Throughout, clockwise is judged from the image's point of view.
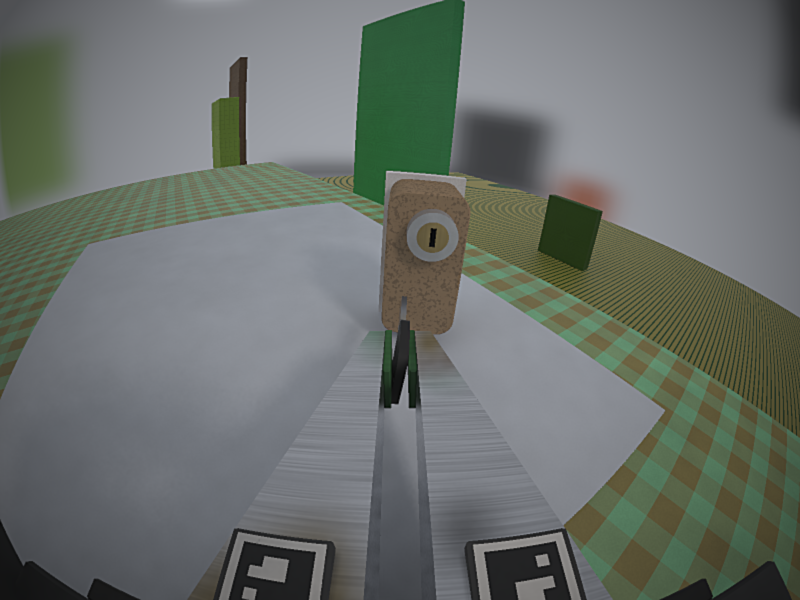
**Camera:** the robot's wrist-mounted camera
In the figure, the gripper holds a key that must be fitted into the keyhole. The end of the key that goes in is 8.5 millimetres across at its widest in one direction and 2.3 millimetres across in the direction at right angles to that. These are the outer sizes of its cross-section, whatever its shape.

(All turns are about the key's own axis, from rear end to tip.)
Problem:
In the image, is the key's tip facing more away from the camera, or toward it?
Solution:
Away
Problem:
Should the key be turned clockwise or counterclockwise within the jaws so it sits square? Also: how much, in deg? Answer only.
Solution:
Counterclockwise, 9°
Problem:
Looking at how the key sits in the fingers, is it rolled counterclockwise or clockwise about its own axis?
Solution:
Clockwise
